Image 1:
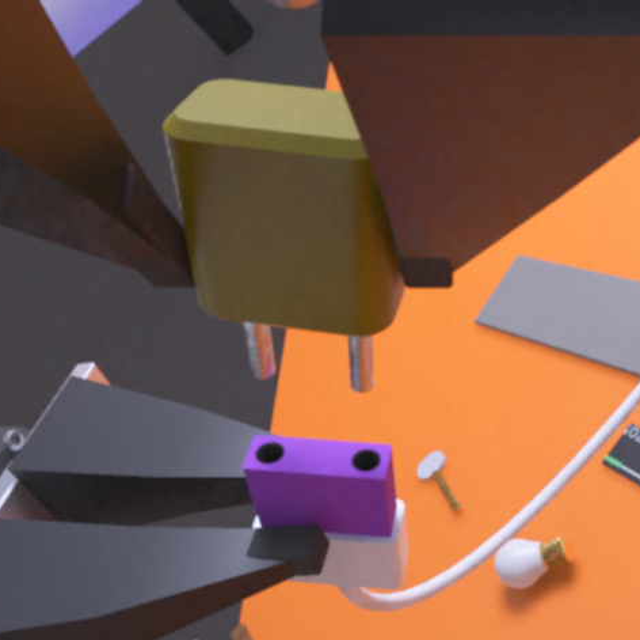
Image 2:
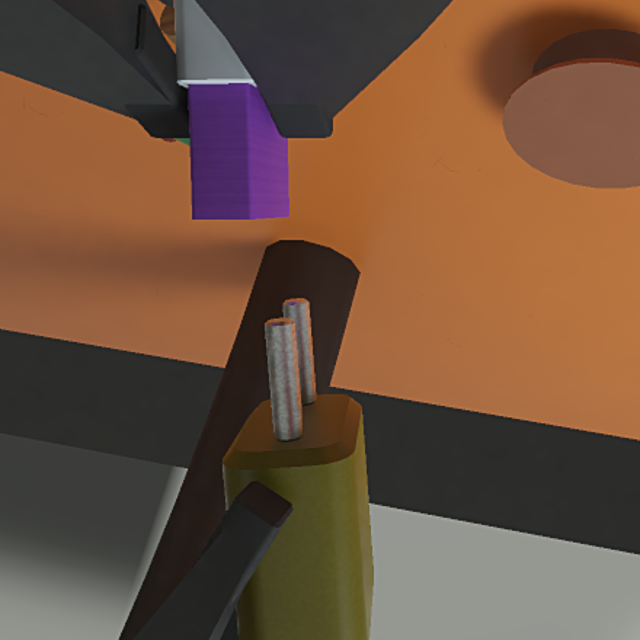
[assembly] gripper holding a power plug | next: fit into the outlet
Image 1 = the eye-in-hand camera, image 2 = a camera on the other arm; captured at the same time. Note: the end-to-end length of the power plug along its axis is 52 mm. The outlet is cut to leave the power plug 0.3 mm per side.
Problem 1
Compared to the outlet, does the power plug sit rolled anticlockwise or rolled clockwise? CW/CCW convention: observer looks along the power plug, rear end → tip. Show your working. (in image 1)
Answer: Across its tip, its midline runs from (253, 371) to (373, 388)
Matched to the outlet, that would run from (252, 373) to (374, 386)
So it's rolled about 3° clockwise
=> clockwise
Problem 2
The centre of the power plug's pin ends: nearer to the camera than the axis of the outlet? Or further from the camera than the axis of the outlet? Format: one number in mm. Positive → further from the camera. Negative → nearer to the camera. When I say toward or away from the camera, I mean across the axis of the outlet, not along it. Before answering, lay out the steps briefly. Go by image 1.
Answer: Image 1: tip at (312, 380), outlet at (317, 456)
Image 2: tip at (288, 309), outlet at (245, 218)
Let g be the gap along the axis, d the offset away from image 1's camera, and s the offset to the right in image 1
s ≈ 1.8 mm
In image 1 it looks 14.2 mm out along the axis: 0.67 g + 0.74 d - 0.01 s = 14.2
In image 2 it looks 14.3 mm out along the axis: 1.0 g + 0.01 d - 0.01 s = 14.3
Solving: g = 14.3 mm, d = 6.3 mm
=> 6.3
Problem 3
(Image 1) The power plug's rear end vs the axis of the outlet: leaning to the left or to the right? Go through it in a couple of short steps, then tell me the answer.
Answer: Tip at (312, 380)
50 mm back along its center line: (287, 121)
If it were straight, that would be at (266, 127)
The difference has a component of 21.8 px to the right
At about 7.0 px/mm, that's 21.8 / 7.0 = 3.1 mm
Its rear end leans asin(3.1 / 50) = 4° that way, so its tip points to the left
=> right
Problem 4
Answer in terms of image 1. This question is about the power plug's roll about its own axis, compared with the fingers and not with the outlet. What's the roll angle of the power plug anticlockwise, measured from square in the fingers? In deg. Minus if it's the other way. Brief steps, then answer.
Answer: Across its tip, its midline runs from (253, 371) to (373, 388)
Square in the fingers, that would run from (250, 377) to (374, 382)
So it's rolled about 8° clockwise
=> -8
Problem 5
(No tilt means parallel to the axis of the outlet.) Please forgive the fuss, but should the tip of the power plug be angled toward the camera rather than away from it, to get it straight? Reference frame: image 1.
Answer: No
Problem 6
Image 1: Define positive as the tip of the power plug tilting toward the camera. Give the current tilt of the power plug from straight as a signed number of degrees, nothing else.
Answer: 2
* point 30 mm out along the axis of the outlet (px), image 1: (294, 338)
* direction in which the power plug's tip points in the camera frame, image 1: [-0.04, 0.74, 0.67]
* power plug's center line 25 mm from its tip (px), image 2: (300, 463)
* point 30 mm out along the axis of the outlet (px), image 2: (250, 407)
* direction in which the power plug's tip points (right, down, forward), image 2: [-0.06, -0.99, -0.12]
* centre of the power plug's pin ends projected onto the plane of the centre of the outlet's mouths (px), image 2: (286, 217)
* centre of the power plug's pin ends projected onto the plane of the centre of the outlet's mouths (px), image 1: (322, 431)
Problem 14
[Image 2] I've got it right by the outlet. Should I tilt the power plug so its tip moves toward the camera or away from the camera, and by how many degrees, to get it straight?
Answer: Tip away from the camera, 2°
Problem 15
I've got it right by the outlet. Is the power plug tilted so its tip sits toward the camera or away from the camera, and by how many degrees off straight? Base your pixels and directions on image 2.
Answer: Tip toward the camera, 2°
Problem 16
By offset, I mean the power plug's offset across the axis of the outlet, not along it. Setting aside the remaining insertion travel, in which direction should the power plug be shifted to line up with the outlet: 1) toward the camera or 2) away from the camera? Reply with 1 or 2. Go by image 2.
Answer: 2
